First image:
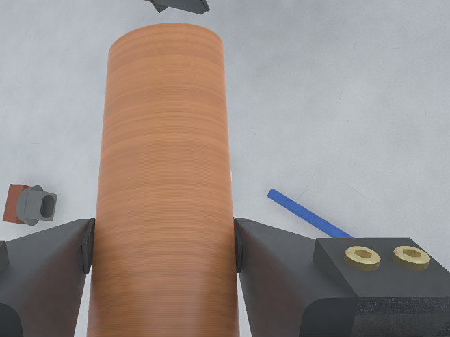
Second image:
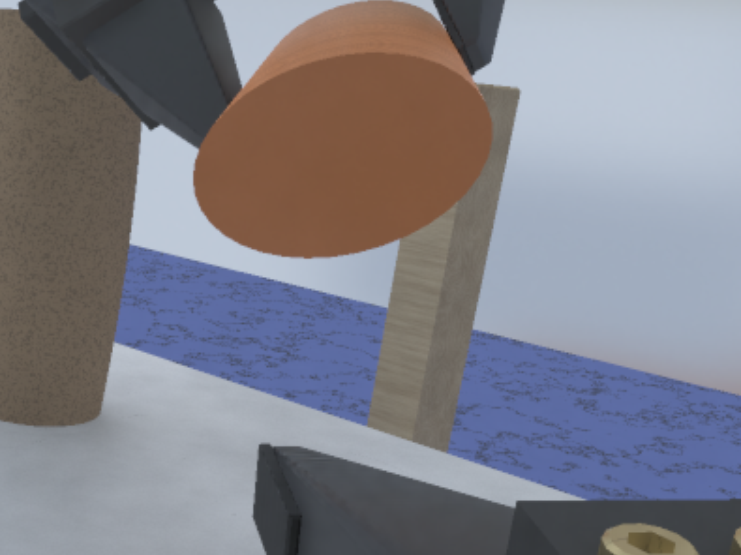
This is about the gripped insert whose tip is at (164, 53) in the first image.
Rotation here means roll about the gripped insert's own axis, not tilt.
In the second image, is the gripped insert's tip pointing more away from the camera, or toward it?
toward
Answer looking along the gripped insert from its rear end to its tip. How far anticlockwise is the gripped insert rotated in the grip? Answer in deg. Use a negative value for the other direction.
14
